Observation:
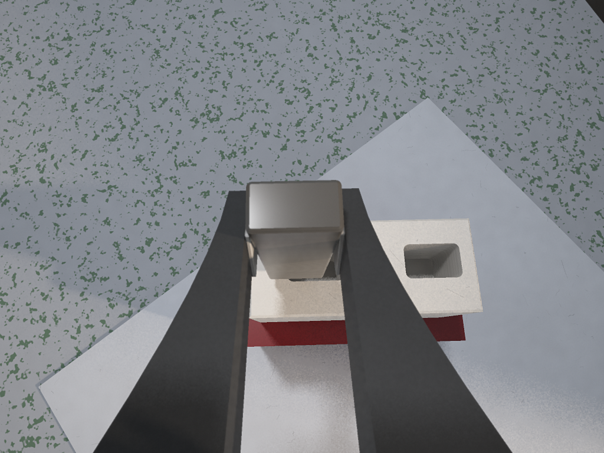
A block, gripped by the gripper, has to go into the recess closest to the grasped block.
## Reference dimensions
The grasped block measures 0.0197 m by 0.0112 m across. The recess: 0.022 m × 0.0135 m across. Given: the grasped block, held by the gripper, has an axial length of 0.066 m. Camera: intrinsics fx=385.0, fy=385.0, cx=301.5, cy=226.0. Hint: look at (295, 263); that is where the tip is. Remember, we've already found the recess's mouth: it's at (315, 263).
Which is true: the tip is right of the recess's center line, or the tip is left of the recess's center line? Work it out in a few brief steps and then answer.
Tip at (295, 263), recess at (315, 263)
Gap along the axis ≈ 7.8 mm
Pushed straight in, it lands at (295, 267)
Its miss has a component of 19.7 px left
Scale that way ≈ 2.59 px/mm
Offset = 19.7 / 2.59 = 7.6 mm
So: left
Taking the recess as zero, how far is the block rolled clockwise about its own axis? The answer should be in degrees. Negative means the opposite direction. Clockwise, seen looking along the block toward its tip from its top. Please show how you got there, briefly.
Across its tip, its midline runs from (271, 264) to (320, 263)
Matched to the recess, that would run from (271, 264) to (320, 263)
So it's rolled about 0°
So: 0
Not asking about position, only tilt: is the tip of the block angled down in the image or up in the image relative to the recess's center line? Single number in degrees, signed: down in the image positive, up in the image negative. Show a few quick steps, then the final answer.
Tip at (295, 263)
50 mm back along its center line: (294, 226)
If it were straight, that would be at (294, 226)
The difference has a component of 0.1 px down in the image
At about 4.0 px/mm, that's 0.1 / 4.0 = 0.0 mm
Its top leans asin(0.0 / 50) = 0° that way
So: 0
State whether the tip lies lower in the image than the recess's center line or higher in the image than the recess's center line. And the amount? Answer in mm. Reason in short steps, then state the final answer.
Tip at (295, 263), recess at (315, 263)
Gap along the axis ≈ 7.8 mm
Pushed straight in, it lands at (295, 267)
Its miss has a component of 3.9 px down in the image
Scale that way ≈ 2.57 px/mm
Offset = 3.9 / 2.57 = 1.5 mm
So: lower, 1.5 mm
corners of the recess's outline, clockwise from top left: (286, 247), (343, 245), (345, 280), (287, 281)
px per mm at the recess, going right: 2.6
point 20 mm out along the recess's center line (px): (318, 252)
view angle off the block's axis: 10°
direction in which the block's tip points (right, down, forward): [-0.01, 0.27, 0.96]
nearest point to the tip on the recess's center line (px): (316, 259)
